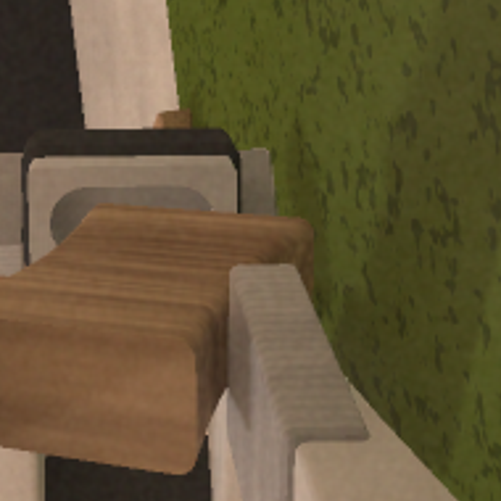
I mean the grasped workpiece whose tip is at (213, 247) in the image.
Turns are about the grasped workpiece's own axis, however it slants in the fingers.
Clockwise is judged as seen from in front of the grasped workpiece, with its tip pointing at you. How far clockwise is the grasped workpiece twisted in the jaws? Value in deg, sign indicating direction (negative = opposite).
0
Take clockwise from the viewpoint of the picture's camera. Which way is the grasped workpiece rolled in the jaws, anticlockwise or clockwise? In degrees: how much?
0°
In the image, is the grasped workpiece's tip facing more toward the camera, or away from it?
away
